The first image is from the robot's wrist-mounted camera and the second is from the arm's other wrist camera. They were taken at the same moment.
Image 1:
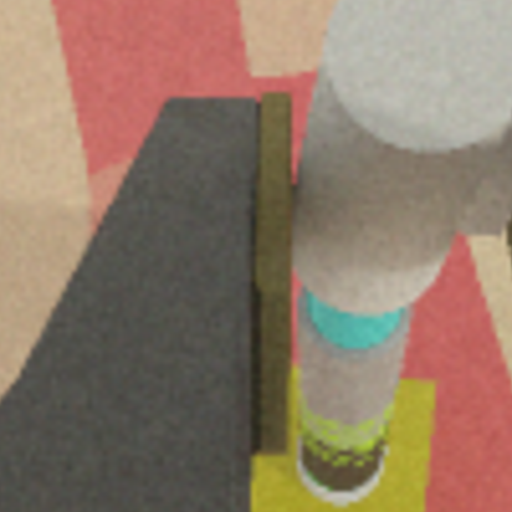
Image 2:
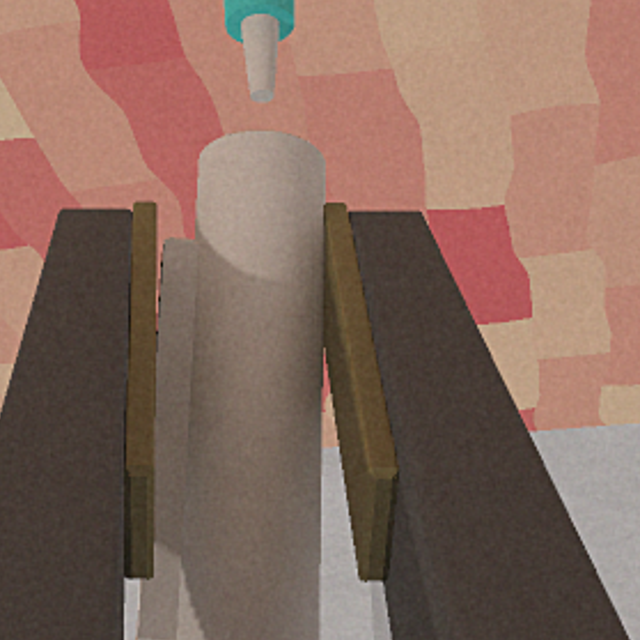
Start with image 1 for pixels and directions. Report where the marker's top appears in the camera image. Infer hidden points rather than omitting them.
[360, 252]
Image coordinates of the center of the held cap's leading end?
[365, 234]
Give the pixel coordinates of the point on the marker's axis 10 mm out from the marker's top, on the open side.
[363, 218]
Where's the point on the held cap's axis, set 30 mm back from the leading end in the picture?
[412, 96]
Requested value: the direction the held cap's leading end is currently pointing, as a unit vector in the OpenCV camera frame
[-0.06, 0.38, 0.92]
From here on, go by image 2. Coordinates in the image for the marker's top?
[262, 96]
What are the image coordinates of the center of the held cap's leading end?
[262, 160]
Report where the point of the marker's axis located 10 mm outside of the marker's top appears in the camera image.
[265, 210]
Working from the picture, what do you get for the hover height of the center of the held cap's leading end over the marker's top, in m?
0.0058 m
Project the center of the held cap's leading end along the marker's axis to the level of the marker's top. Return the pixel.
[260, 95]
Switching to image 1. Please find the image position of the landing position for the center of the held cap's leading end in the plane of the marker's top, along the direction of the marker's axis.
[363, 254]
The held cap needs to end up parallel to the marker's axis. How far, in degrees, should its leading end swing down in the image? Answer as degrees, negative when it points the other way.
-1
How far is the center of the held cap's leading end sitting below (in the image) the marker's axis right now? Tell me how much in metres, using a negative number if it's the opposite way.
+0.0001
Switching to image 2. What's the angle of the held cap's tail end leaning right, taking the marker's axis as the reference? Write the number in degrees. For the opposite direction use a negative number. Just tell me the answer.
-3
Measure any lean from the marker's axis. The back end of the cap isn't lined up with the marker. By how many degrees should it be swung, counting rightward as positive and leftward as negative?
+3°
